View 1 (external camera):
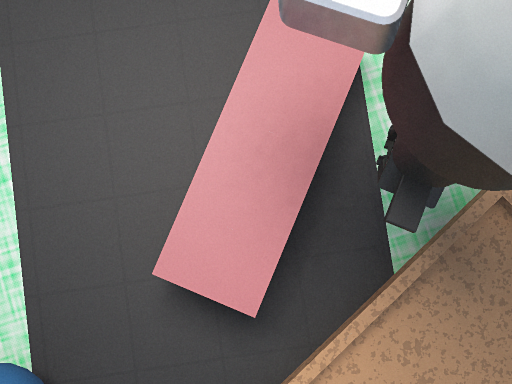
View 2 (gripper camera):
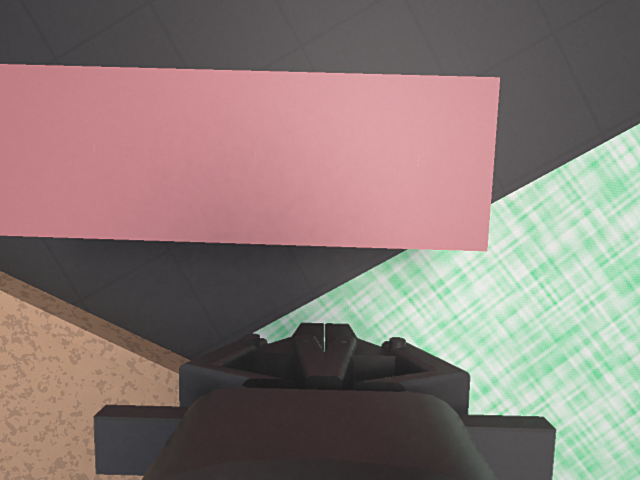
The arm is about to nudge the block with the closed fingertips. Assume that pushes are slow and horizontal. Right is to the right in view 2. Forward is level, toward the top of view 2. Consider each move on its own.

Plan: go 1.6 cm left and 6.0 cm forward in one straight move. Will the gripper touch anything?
Yes

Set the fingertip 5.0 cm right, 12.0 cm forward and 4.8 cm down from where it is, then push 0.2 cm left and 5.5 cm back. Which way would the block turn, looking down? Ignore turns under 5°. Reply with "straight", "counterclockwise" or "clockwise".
clockwise

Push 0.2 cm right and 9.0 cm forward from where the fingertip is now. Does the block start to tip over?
No.

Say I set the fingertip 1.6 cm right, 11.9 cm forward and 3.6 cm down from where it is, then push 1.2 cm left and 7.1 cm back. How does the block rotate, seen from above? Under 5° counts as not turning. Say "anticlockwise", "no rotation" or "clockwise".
clockwise

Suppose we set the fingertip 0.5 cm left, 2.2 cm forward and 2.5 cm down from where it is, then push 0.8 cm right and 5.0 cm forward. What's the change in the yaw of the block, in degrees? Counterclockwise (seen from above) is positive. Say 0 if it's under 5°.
20
